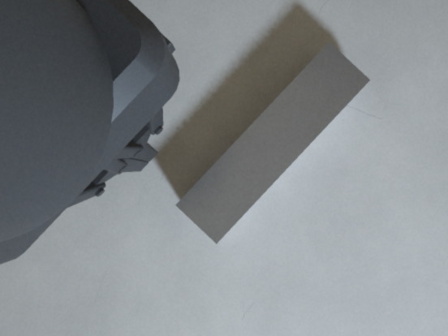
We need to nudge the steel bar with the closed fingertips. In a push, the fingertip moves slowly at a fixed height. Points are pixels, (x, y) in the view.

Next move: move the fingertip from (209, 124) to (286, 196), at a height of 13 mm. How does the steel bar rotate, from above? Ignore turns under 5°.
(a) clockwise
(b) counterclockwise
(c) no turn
b
